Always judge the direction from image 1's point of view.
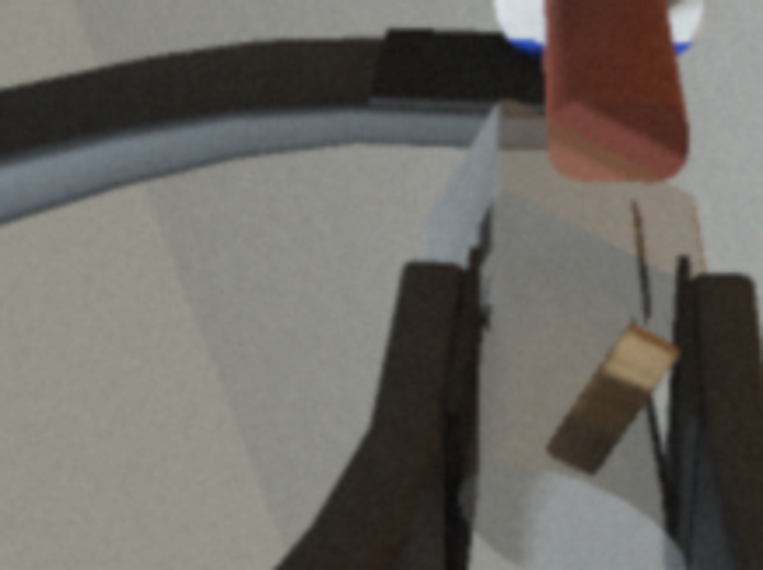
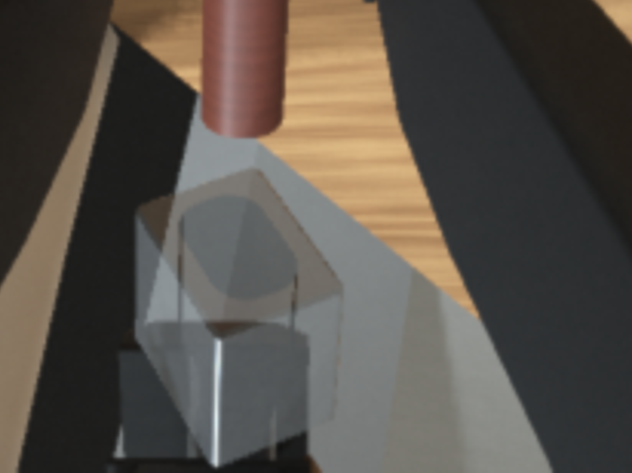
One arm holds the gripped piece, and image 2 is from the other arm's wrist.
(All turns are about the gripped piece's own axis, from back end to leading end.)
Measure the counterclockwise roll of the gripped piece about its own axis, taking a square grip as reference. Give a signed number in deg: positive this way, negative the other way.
-28
